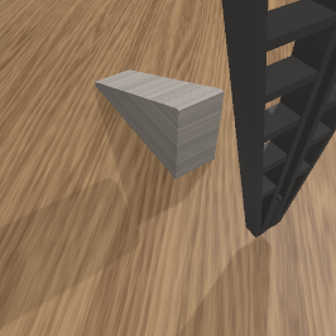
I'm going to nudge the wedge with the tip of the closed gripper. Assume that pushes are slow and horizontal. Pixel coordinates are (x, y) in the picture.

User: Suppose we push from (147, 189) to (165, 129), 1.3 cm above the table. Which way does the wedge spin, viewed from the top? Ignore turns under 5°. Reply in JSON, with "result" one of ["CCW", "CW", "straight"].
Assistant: {"result": "CCW"}
